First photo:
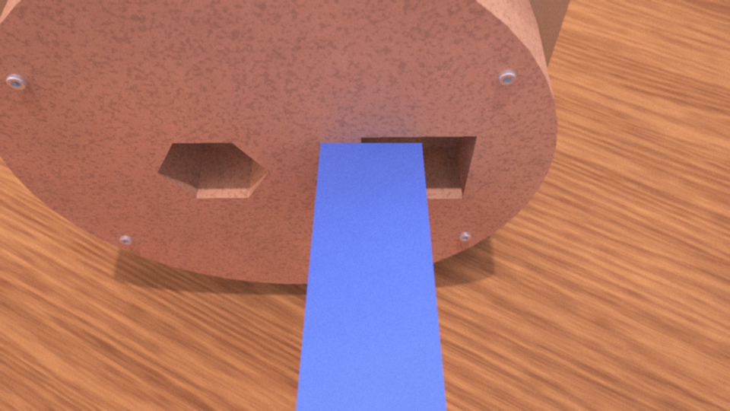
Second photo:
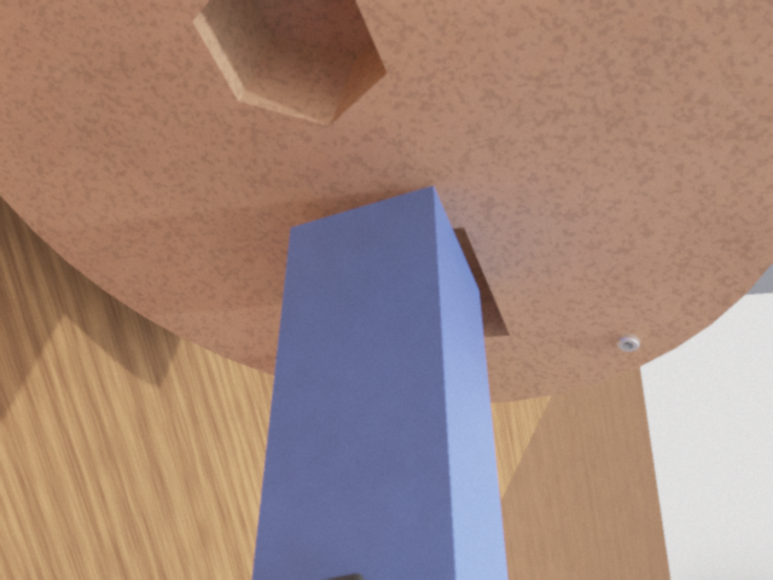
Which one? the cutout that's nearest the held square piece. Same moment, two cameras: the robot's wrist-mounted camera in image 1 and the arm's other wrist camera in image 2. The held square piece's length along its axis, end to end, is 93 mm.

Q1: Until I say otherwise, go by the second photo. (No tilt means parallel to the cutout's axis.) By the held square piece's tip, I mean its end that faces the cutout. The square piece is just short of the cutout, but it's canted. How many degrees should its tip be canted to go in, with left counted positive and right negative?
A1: -11°

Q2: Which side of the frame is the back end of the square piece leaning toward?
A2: Right

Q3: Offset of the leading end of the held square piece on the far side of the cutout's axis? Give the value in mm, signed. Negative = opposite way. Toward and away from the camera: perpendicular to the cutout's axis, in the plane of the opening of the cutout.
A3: -11.0

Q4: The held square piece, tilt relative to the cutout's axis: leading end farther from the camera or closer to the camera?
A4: farther

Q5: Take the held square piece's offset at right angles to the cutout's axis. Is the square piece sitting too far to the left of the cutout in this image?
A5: Yes

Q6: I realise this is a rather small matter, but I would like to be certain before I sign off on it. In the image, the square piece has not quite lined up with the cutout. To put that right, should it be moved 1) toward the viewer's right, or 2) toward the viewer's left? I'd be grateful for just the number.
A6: 1
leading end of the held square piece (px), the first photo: (371, 180)
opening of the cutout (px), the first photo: (415, 170)
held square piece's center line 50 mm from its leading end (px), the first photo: (371, 330)
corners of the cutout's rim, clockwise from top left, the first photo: (360, 137), (477, 136), (462, 198), (361, 199)
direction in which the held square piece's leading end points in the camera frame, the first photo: [0.00, -0.70, 0.72]
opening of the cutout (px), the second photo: (413, 291)
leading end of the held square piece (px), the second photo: (387, 260)
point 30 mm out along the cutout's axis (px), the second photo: (380, 417)
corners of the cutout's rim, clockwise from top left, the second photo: (312, 244), (464, 227), (510, 335), (371, 344)
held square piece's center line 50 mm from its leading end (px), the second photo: (388, 488)
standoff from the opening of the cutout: 3.5 mm
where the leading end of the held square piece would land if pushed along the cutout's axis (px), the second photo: (391, 246)
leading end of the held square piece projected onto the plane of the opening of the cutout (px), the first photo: (371, 170)
